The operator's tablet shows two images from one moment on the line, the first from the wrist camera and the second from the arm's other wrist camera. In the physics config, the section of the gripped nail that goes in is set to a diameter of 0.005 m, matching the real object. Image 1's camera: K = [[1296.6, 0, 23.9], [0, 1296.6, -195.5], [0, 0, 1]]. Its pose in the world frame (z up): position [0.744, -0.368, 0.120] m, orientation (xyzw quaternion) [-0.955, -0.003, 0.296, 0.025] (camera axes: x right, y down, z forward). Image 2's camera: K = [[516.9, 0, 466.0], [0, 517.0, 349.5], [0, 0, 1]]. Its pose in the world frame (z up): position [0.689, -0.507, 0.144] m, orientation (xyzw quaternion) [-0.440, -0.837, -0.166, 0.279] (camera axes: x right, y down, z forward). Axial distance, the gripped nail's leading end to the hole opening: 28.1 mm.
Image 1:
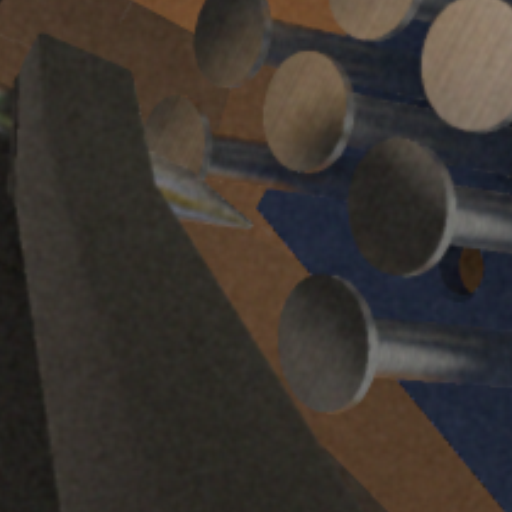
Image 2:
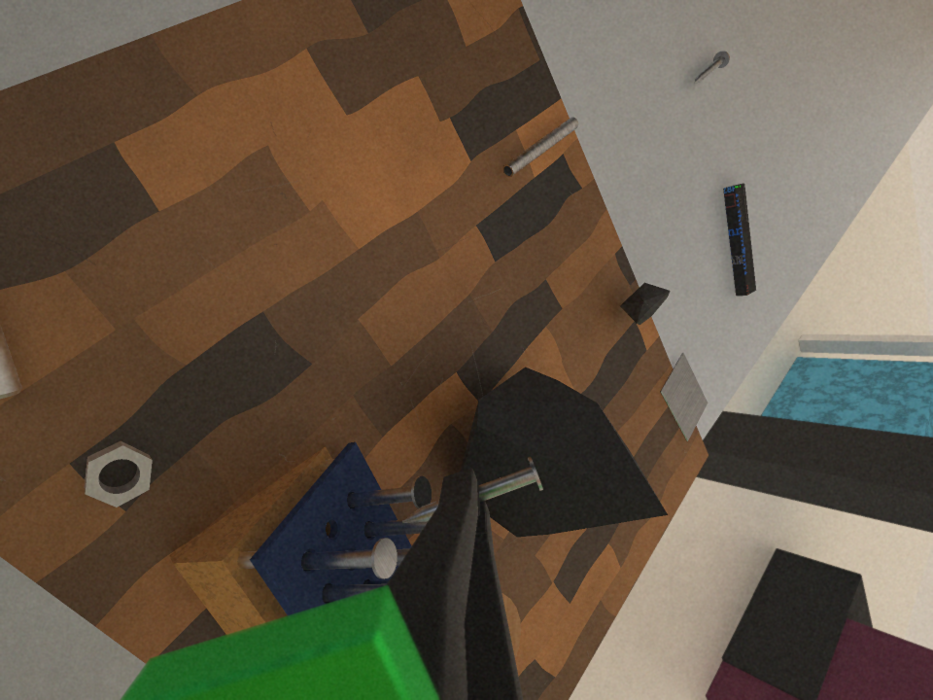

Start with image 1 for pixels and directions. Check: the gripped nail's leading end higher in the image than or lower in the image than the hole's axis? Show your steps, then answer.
Leading end at [250, 226], hole at [456, 264]
Gap along the axis ≈ 28.1 mm
Pushed straight in, it lands at [451, 254]
Its miss has a component of 9.7 px toward the top of the picture
Scale that way ≈ 9.82 px/mm
Offset = 9.7 / 9.82 = 1.0 mm
Answer: Higher
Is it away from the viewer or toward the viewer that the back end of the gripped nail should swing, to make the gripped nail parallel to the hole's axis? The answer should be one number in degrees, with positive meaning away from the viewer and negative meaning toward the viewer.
-21
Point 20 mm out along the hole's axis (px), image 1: [316, 246]
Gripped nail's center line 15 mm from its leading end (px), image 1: [111, 162]
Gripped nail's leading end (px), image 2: [402, 522]
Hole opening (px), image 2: [333, 528]
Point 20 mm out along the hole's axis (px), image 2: [380, 525]
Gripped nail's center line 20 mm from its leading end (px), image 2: [461, 500]
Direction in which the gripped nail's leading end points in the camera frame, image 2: [-0.94, 0.35, 0.01]
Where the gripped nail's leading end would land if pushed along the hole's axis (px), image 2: [335, 527]
